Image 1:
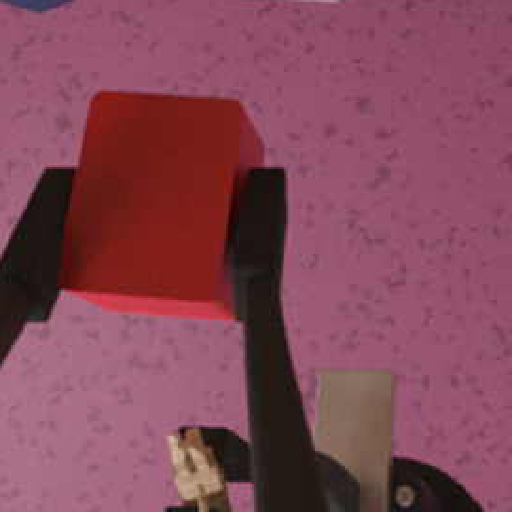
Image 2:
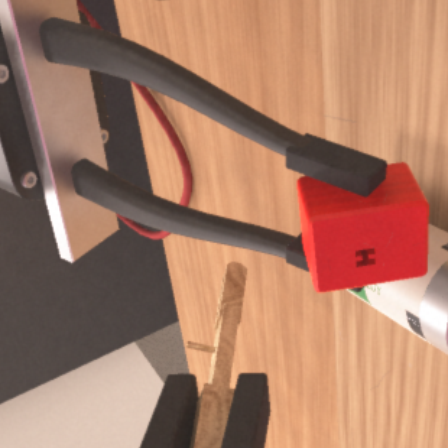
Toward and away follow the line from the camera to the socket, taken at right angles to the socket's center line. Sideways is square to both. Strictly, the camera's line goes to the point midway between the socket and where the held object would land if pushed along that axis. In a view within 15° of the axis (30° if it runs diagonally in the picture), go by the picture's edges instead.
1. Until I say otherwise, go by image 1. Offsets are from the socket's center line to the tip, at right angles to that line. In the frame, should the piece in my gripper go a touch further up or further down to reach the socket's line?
up

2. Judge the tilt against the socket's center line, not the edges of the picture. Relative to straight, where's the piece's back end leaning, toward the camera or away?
It's leaning away from the camera.

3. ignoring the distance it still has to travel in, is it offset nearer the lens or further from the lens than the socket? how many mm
nearer the lens, 15.9 mm

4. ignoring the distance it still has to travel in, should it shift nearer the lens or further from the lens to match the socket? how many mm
further from the lens, 15.9 mm

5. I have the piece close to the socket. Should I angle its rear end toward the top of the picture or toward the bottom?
Top

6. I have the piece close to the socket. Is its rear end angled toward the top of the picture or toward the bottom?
Bottom

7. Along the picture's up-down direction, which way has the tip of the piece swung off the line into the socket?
Upward
